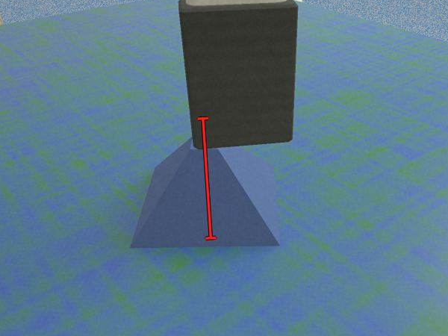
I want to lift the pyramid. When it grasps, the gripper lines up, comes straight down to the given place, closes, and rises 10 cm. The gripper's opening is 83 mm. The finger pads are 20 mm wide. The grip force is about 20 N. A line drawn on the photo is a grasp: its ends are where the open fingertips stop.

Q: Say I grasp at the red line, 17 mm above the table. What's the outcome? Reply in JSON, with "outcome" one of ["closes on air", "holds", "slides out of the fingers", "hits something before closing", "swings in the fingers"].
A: {"outcome": "slides out of the fingers"}
